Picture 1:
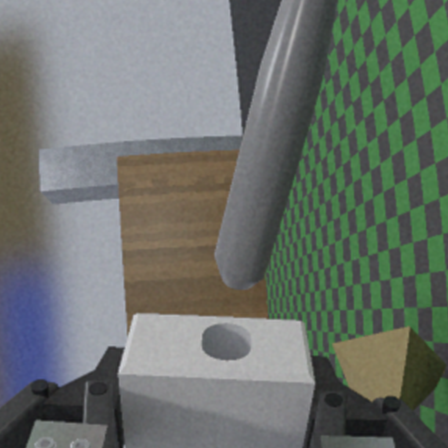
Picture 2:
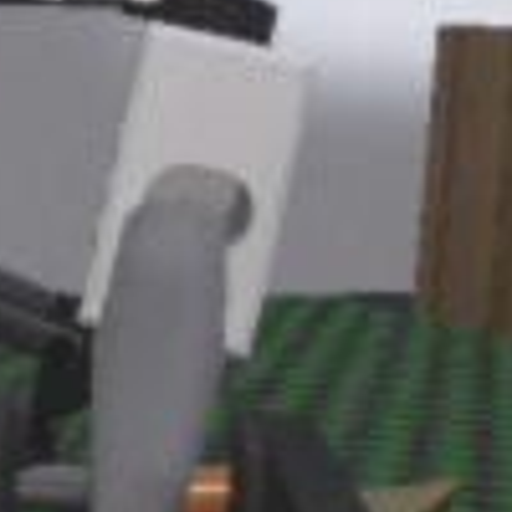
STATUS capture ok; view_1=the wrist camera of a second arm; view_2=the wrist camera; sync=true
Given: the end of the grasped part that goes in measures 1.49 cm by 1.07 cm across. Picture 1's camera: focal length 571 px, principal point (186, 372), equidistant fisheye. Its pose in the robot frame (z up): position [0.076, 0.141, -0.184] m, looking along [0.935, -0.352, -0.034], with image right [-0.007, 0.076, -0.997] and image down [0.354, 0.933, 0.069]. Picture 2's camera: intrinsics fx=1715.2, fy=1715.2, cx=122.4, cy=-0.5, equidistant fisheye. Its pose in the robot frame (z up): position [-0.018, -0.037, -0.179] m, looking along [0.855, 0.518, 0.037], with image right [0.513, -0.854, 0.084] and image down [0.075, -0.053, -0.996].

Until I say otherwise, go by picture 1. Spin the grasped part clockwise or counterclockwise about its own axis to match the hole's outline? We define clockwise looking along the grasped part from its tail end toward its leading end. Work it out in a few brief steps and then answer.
Across its leading end, its midline runs from (222, 278) to (248, 280)
Matched to the hole, that would run from (221, 276) to (249, 282)
So it's rolled about 14° counterclockwise
Answer: clockwise
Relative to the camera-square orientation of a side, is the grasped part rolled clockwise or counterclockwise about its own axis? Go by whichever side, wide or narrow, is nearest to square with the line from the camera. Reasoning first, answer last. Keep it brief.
Across its leading end, its midline runs from (222, 278) to (248, 280)
Square to the camera, that would run from (222, 275) to (249, 283)
So it's rolled about 22° counterclockwise
Answer: counterclockwise
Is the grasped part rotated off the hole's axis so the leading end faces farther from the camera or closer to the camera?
farther
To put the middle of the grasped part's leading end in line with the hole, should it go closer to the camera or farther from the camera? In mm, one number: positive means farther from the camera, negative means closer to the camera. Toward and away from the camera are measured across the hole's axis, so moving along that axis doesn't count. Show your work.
Leading end at (235, 279), hole at (226, 340)
Gap along the axis ≈ 20.0 mm
Pushed straight in, it lands at (231, 349)
Its miss has a component of 8.7 px closer to the camera
Scale that way ≈ 2.29 px/mm
Offset = 8.7 / 2.29 = 3.8 mm
Answer: 3.8
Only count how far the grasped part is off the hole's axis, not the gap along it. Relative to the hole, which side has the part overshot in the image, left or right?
Right
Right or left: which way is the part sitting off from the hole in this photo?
right
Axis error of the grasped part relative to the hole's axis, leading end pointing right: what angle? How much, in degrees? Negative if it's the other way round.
-11
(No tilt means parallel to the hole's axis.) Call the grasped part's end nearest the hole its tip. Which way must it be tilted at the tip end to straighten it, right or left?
right
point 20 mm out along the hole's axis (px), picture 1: (230, 271)
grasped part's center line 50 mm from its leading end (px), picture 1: (293, 66)
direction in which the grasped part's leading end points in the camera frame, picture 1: [-0.18, 0.75, 0.64]
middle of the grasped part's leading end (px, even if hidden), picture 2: (175, 228)
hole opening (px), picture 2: (198, 207)
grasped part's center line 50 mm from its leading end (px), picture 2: (157, 363)
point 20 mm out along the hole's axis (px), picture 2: (204, 225)
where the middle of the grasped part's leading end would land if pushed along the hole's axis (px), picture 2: (171, 210)
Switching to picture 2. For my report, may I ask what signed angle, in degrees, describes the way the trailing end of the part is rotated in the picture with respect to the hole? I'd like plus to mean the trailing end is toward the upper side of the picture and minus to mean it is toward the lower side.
-10°
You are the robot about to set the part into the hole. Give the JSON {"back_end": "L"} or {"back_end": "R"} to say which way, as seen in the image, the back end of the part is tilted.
{"back_end": "L"}
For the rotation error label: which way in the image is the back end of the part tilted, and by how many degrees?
Left, 4°
